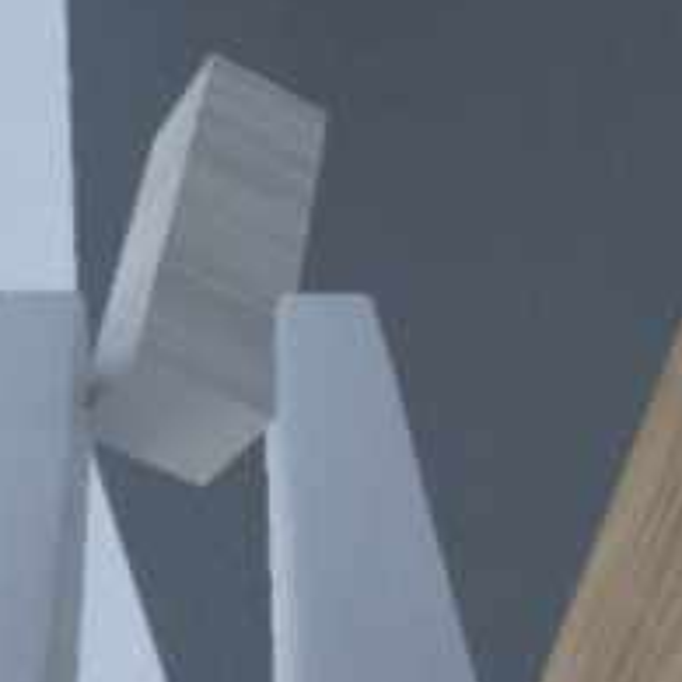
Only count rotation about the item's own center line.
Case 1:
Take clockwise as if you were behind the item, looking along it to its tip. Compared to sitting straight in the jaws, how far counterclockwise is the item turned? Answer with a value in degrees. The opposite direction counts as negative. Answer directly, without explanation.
-26.1

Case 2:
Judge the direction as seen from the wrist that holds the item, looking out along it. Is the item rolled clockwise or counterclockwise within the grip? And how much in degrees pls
26.1° clockwise
